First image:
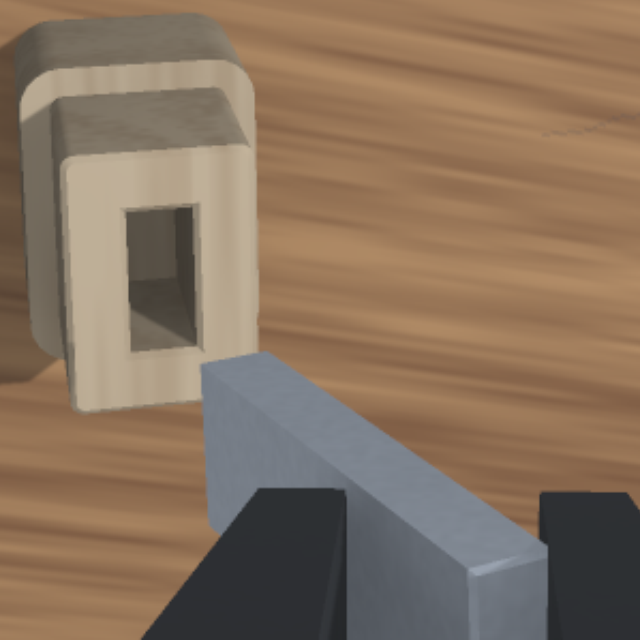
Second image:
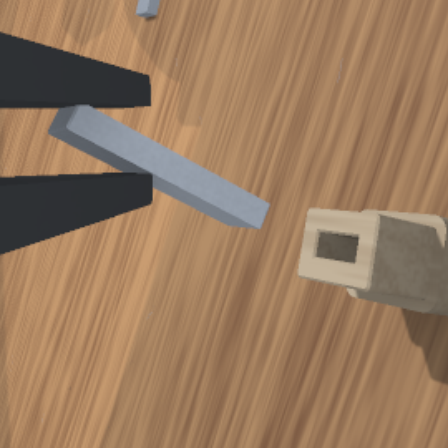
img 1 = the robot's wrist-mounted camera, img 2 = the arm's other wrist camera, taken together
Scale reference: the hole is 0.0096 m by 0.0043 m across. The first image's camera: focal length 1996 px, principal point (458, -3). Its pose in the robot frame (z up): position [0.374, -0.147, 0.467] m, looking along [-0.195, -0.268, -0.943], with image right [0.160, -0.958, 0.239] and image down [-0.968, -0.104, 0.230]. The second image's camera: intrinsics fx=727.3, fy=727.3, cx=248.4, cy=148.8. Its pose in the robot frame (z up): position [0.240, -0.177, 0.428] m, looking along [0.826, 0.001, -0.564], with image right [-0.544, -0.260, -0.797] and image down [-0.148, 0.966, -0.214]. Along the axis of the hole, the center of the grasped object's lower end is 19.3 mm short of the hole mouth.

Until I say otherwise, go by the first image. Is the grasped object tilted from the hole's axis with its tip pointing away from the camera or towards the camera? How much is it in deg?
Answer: Away, 2 degrees
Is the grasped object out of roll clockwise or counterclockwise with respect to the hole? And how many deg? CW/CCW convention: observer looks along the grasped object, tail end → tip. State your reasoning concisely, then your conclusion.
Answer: Across its tip, its midline runs from (202, 443) to (268, 428)
Matched to the hole, that would run from (202, 443) to (268, 428)
So it's rolled about 0°
=> 0 degrees
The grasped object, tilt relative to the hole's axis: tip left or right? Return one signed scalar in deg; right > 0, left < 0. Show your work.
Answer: Tip at (235, 435)
20 mm back along its center line: (397, 568)
If it were straight, that would be at (294, 626)
The difference has a component of 115.5 px right
At about 21.8 px/mm, that's 115.5 / 21.8 = 5.3 mm
Its tail end leans asin(5.3 / 20) = 15° that way, so its tip points left
=> -15
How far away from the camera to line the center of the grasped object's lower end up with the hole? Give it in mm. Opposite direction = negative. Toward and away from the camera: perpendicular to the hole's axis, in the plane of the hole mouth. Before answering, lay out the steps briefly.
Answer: The first image: tip at (235, 435), hole at (162, 282)
The second image: tip at (249, 215), hole at (335, 246)
Let g be the gap along the axis, d the offset away from the first image's camera, and s the offset to the right in the first image
s ≈ 1.6 mm
In the first image it looks 9.3 mm out along the axis: 0.38 g + 0.93 d - 0.02 s = 9.3
In the second image it looks 13.0 mm out along the axis: 0.74 g - 0.65 d + 0.17 s = 13.0
Solving: g = 19.1 mm, d = 2.2 mm
=> -2.2
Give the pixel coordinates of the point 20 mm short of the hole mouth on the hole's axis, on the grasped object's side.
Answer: (198, 415)
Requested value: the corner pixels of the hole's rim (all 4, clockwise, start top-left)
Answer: (126, 214), (193, 208), (197, 348), (131, 354)
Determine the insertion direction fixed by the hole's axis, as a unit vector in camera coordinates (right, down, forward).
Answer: [-0.24, -0.23, 0.94]
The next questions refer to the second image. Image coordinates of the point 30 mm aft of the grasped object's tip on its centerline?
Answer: (69, 121)
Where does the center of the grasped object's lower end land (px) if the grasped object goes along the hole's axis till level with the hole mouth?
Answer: (344, 235)
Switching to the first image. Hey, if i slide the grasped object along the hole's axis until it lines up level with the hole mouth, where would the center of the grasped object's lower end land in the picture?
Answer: (195, 305)
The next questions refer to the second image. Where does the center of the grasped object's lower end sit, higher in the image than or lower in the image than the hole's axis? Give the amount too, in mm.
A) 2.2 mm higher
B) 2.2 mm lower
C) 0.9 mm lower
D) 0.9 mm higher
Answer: A
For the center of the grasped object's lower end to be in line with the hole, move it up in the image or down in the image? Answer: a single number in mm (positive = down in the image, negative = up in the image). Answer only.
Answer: 2.2
